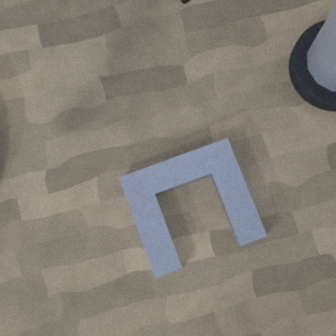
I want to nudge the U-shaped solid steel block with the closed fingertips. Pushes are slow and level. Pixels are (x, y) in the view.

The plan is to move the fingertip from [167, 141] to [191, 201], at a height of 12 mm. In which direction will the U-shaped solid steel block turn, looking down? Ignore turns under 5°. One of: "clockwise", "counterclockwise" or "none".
none
